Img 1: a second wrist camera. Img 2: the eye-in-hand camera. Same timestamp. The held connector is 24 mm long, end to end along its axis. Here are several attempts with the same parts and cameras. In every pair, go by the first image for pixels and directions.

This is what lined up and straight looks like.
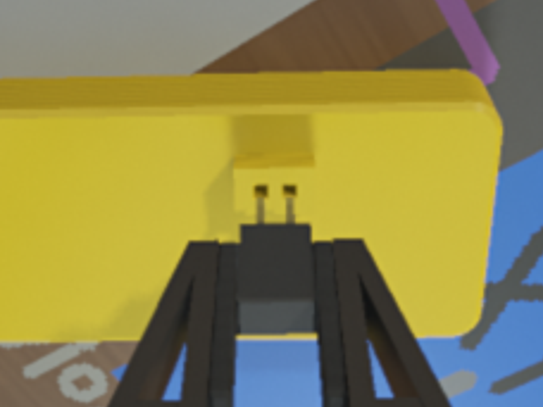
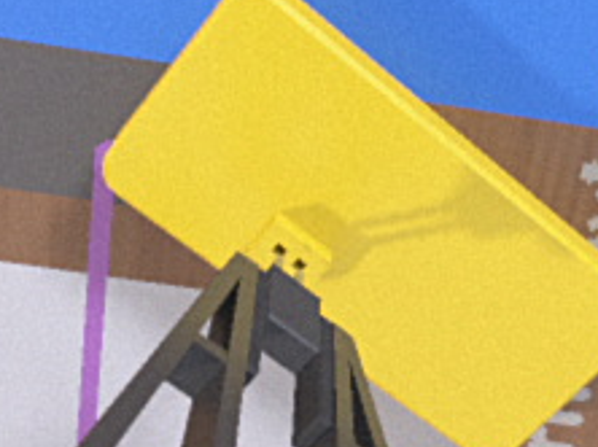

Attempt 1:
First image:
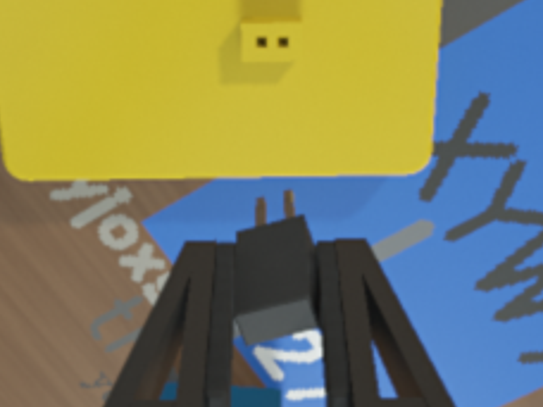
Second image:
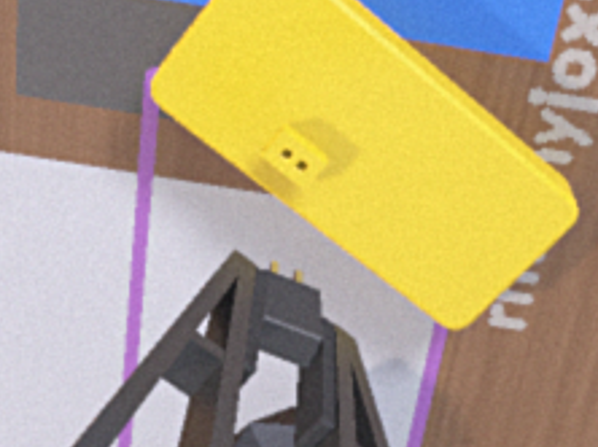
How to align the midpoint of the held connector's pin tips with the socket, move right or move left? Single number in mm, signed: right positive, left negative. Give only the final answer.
-0.2
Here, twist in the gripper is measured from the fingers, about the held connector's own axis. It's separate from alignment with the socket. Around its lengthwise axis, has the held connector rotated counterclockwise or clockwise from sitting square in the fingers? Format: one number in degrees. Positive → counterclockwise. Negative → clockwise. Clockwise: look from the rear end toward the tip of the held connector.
16.2
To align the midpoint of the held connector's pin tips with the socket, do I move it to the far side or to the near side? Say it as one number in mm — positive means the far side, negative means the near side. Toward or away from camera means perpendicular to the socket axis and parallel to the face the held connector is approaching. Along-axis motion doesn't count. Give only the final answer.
-4.1
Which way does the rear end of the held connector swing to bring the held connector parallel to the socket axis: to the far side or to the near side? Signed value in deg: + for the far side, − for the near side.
-6.3
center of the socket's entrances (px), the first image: [271, 42]
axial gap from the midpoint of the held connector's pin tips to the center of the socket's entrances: 51.1 mm
